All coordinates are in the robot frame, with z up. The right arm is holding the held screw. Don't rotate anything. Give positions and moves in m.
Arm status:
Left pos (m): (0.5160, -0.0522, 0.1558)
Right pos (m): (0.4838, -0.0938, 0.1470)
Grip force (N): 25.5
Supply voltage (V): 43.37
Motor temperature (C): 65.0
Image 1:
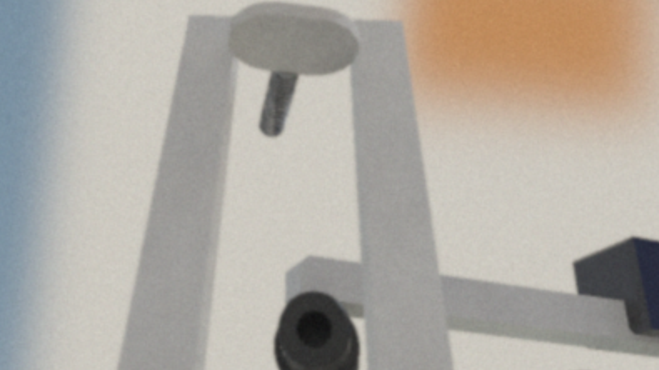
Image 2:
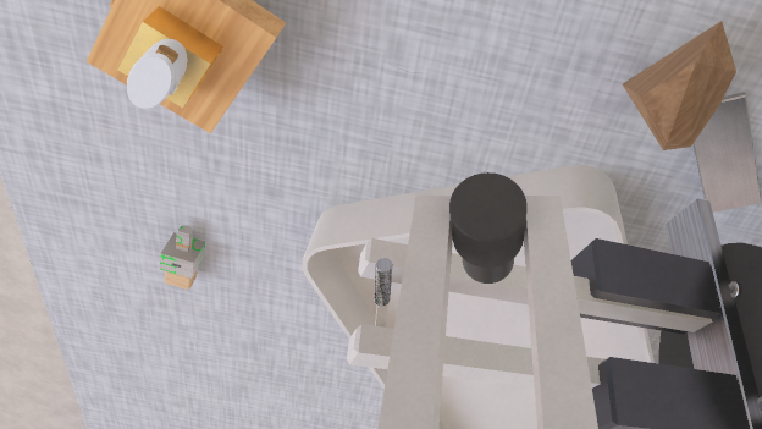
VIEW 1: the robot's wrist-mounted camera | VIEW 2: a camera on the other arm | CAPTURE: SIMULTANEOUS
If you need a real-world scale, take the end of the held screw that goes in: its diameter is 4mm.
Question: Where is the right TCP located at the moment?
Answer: (0.4838, -0.0938, 0.1470)
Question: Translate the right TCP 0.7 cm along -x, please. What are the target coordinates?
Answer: (0.4768, -0.0938, 0.1470)
